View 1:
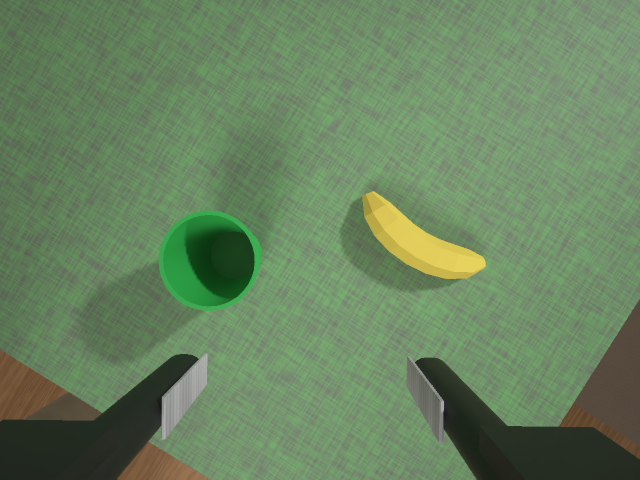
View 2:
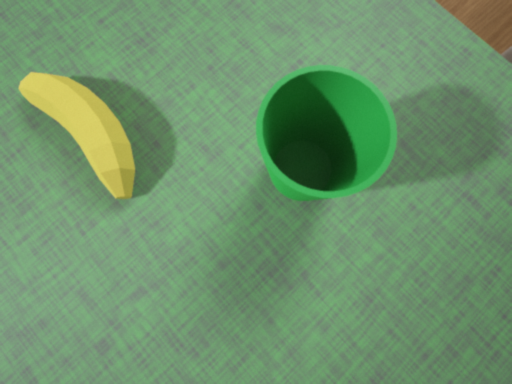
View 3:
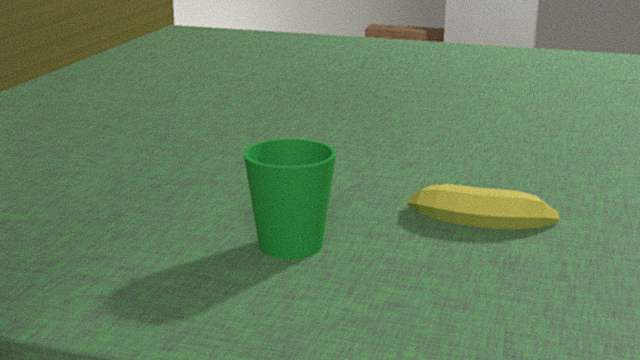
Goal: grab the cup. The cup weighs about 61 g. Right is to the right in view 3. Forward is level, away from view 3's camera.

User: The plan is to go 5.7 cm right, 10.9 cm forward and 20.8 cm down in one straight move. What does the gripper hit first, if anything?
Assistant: Nothing
